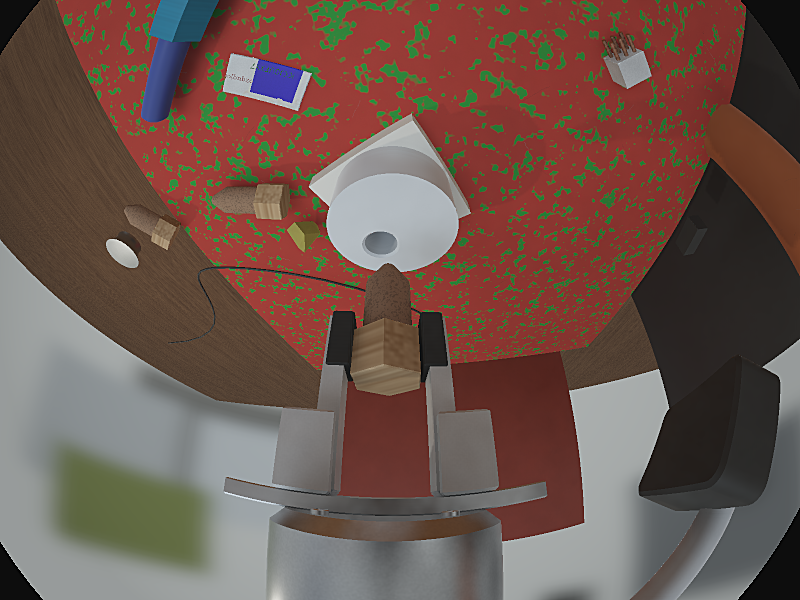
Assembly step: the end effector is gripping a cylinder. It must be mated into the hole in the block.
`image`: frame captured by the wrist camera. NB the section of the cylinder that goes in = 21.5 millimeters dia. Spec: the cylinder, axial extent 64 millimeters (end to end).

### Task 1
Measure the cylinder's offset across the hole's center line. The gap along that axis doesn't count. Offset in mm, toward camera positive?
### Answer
21.6 mm
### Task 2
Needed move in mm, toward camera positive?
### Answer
-21.6 mm
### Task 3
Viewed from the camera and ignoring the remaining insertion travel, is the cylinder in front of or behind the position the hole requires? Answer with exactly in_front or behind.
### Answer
in_front
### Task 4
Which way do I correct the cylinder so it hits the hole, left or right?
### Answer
left
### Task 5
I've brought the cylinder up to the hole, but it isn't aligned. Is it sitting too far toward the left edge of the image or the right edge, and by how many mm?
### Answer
The right edge, 4.7 mm
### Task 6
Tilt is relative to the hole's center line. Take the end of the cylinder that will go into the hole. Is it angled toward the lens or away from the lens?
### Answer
Away from the lens
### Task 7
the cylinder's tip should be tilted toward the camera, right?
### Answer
yes
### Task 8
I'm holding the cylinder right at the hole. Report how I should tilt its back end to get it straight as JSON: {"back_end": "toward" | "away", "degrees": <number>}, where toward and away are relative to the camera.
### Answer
{"back_end": "away", "degrees": 6}
